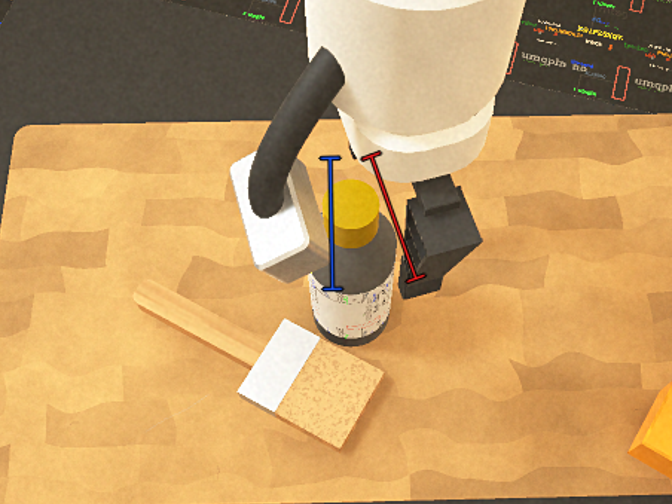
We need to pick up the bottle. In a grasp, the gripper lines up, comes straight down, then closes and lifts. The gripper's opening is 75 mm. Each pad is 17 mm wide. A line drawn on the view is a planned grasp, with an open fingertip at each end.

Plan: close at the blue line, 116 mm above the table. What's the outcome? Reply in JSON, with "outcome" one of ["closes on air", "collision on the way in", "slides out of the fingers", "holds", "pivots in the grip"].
{"outcome": "holds"}
